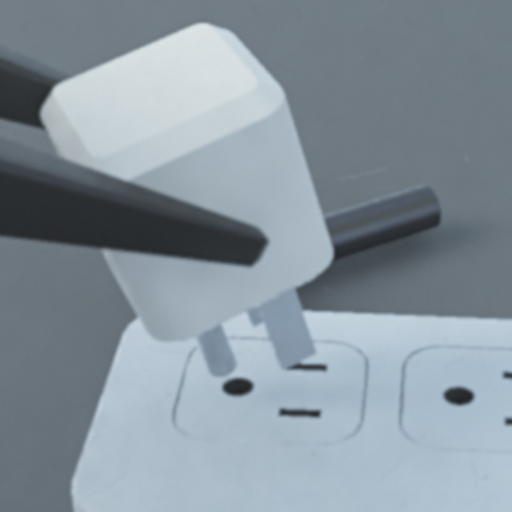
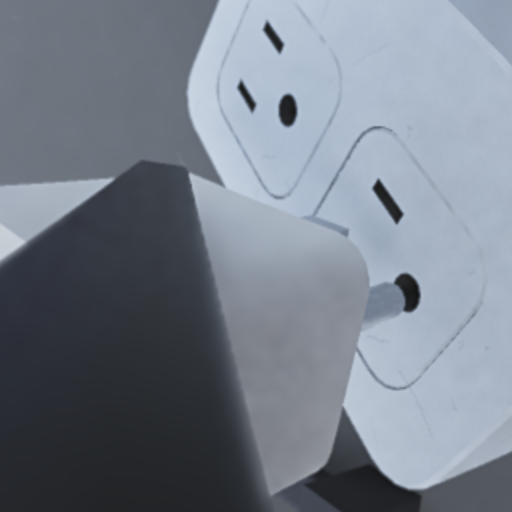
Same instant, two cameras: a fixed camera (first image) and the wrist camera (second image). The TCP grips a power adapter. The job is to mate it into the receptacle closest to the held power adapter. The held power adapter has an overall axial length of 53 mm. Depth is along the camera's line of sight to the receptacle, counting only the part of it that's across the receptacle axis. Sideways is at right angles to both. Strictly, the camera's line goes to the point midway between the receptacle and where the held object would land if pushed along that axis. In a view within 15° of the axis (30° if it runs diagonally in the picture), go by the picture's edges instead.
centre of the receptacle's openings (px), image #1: (273, 388)
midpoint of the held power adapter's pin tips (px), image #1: (255, 352)
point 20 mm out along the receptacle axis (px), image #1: (269, 288)
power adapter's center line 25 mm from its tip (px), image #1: (212, 239)
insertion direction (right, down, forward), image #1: [-0.03, 0.83, 0.56]
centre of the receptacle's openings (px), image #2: (384, 260)
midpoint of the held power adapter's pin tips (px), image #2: (353, 284)
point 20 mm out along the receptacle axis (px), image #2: (259, 278)
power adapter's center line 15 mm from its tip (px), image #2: (276, 309)
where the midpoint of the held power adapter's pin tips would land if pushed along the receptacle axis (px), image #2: (393, 276)
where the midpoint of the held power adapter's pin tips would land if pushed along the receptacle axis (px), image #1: (257, 386)
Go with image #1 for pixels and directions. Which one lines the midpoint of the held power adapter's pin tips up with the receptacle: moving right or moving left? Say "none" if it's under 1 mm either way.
right
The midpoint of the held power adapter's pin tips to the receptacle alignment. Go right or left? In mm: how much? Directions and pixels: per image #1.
right, 2.6 mm
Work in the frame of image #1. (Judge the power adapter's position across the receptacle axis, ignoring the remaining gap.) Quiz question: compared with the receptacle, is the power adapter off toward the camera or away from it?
Away from it
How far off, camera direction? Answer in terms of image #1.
0.8 mm too far from the camera.
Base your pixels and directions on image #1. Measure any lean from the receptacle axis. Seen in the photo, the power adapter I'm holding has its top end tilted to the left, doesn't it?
Yes
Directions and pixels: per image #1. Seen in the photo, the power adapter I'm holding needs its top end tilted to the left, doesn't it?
No
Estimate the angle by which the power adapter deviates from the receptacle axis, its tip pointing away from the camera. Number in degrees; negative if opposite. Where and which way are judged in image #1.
8
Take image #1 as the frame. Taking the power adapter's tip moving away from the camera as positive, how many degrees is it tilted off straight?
8°
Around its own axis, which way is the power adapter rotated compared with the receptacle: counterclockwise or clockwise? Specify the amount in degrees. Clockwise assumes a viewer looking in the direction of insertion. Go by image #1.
counterclockwise, 28°
